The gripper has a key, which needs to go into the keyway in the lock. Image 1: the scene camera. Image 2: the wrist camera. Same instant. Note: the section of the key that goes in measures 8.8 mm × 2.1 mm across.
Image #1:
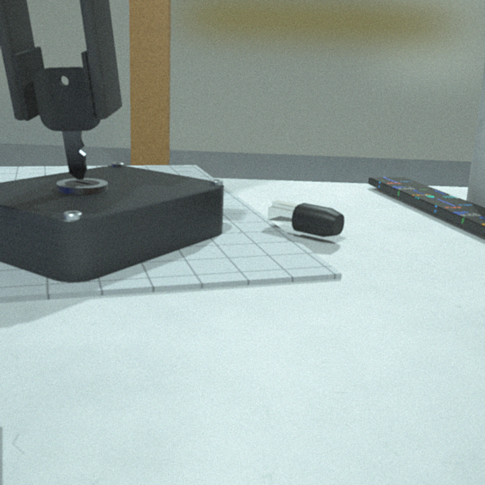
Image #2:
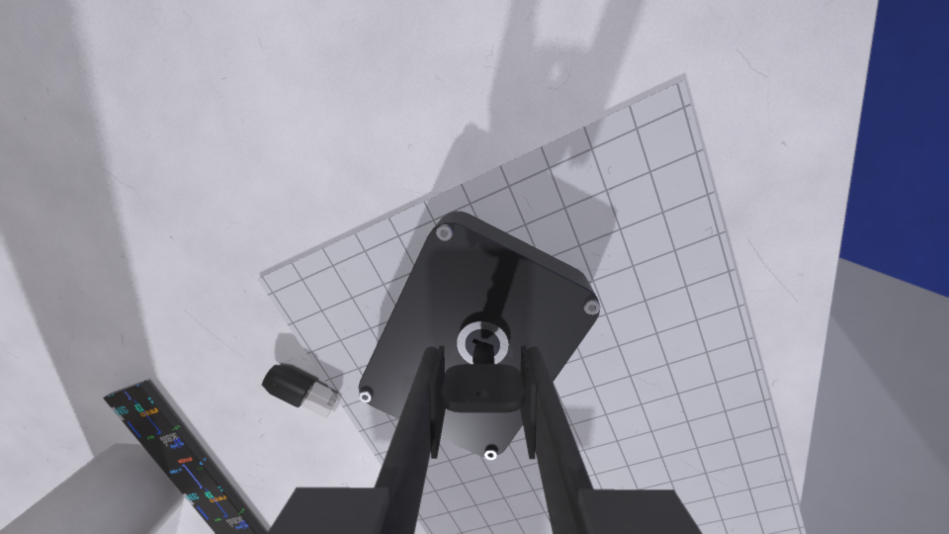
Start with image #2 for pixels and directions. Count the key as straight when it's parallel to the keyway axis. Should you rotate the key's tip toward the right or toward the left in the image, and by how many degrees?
Toward the right, 3°
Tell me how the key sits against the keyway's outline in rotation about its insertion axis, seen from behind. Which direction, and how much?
Counterclockwise, 27 degrees
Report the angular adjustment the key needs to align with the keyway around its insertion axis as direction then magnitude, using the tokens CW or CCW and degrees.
CW 27
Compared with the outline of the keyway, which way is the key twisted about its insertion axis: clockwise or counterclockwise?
It's twisted counterclockwise.
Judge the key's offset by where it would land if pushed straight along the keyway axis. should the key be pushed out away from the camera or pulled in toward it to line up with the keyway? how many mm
pushed out away from the camera, 1 mm
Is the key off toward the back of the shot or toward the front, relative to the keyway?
Toward the front
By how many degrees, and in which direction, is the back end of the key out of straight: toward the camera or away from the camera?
9°, toward the camera
